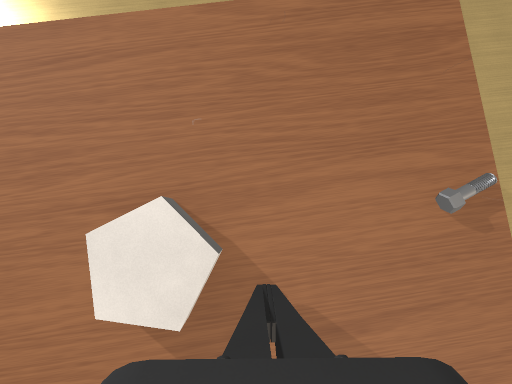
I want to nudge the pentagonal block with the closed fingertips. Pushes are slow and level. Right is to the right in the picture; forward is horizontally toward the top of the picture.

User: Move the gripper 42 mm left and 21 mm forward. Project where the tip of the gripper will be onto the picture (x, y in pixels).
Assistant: [192, 254]

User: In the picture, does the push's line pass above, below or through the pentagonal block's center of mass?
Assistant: Above it

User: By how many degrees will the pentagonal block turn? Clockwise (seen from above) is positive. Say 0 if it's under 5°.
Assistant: -15

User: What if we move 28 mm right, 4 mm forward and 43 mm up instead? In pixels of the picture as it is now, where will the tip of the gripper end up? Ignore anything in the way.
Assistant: [342, 311]

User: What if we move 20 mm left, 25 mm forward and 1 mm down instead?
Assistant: [230, 246]

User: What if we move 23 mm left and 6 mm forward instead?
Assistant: [225, 281]
